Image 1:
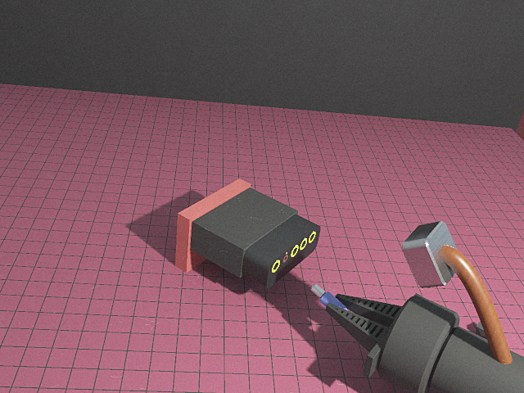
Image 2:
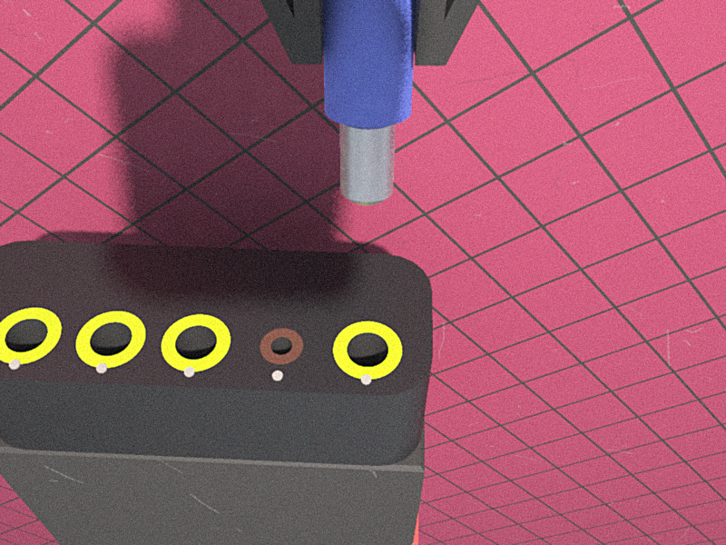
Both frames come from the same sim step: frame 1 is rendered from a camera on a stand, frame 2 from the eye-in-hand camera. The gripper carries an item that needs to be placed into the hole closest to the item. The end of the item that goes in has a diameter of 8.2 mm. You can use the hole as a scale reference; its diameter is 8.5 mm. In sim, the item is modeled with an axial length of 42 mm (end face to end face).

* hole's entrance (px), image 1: (275, 266)
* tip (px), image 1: (312, 285)
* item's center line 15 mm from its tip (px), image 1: (324, 296)
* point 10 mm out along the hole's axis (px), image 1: (284, 270)
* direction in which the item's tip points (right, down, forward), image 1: [-0.73, -0.63, 0.26]
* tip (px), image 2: (366, 196)
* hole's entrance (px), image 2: (367, 349)
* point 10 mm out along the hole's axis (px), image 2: (368, 320)
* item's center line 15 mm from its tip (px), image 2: (368, 104)
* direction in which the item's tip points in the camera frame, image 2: [-0.01, 0.84, 0.55]
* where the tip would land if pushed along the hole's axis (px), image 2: (364, 349)
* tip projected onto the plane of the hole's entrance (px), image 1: (276, 266)
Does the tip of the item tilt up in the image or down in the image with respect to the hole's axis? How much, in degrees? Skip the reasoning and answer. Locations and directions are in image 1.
13° up
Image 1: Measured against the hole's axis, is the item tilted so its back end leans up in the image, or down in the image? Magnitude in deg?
13° down
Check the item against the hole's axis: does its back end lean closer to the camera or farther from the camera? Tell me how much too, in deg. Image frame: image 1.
13° farther
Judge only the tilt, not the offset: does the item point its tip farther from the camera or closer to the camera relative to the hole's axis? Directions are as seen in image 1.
closer
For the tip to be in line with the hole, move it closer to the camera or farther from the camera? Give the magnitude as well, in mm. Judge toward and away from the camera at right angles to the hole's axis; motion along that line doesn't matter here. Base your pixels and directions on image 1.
0.5 mm closer
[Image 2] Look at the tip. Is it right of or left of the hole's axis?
left
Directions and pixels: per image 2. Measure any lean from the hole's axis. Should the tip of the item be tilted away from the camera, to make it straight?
Yes
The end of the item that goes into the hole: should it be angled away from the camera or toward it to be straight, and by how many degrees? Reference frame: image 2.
Away from the camera, 18°
